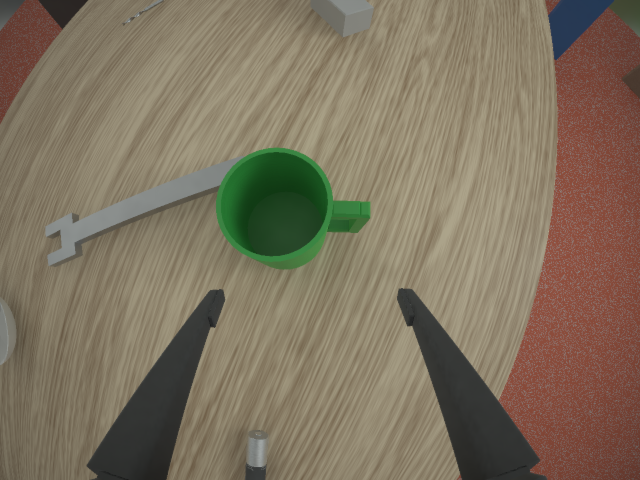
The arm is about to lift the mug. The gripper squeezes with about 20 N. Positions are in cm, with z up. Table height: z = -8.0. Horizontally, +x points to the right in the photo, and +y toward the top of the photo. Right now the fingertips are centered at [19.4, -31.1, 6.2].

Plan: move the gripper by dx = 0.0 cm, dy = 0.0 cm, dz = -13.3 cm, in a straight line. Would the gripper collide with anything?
No.

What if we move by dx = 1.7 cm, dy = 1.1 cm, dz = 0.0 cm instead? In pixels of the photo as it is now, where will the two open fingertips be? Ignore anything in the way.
[258, 273] and [428, 271]

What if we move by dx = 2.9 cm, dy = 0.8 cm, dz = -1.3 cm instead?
[285, 279] and [440, 276]

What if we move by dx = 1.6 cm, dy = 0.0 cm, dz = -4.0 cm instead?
[267, 293] and [403, 291]

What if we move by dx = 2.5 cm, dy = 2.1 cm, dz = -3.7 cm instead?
[283, 258] and [418, 257]

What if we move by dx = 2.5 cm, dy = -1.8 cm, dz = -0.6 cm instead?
[277, 331] and [439, 325]

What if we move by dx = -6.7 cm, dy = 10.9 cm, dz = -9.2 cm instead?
[188, 163] and [281, 159]

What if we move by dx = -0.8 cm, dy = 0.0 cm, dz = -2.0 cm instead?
[220, 293] and [372, 293]

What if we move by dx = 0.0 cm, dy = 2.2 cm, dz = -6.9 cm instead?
[252, 260] and [369, 260]
